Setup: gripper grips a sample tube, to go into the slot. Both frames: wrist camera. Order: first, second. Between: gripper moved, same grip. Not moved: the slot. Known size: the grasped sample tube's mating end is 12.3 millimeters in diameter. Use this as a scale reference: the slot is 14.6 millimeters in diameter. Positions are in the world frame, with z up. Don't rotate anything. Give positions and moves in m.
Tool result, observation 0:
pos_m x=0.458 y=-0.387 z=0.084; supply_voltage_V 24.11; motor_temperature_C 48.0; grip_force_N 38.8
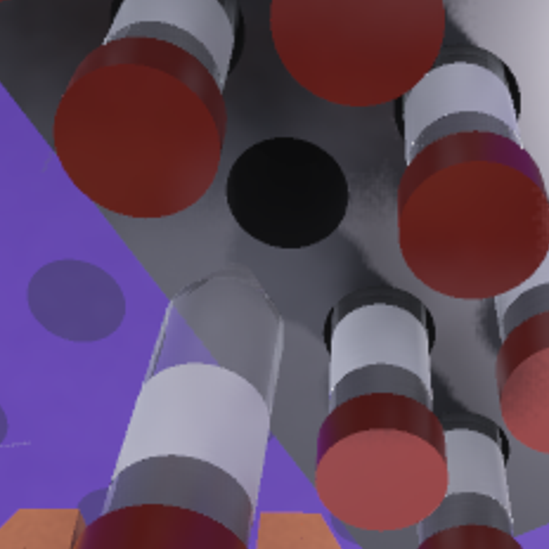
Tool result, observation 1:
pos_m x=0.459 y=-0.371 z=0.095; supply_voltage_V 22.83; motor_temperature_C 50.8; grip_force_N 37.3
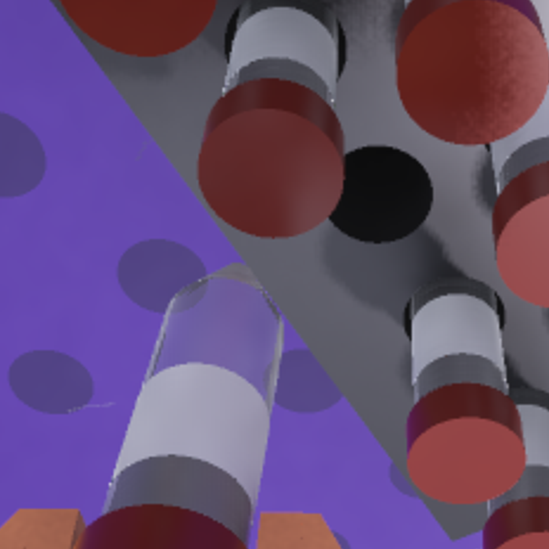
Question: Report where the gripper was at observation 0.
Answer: x=0.458 y=-0.387 z=0.084
